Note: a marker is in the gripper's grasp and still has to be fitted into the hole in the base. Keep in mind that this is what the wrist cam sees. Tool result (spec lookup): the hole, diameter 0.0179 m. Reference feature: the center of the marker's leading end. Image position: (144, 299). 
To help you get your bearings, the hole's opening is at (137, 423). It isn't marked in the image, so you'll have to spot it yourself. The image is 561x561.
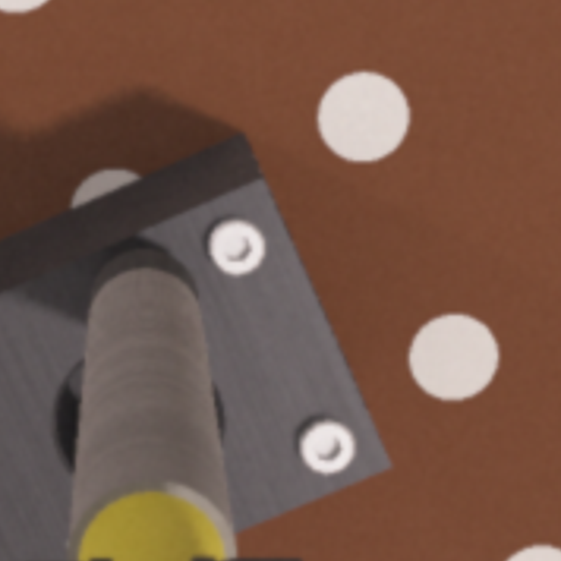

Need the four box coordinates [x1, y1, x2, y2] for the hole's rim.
[56, 345, 219, 501]

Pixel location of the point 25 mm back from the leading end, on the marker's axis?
(146, 368)

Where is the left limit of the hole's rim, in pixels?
(56, 425)

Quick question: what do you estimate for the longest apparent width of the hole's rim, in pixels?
163

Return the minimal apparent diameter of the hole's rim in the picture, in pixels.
155

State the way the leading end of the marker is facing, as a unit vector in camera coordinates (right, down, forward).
[0.02, -0.17, 0.99]

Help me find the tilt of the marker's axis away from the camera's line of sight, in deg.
15

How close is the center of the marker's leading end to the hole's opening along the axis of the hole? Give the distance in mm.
2 mm

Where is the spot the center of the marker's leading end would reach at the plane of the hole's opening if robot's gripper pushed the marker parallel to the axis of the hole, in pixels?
(144, 293)

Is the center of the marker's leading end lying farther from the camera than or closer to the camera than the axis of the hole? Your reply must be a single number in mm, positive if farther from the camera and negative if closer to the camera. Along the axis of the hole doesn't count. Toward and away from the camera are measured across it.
-15

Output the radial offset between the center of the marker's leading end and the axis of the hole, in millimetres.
15
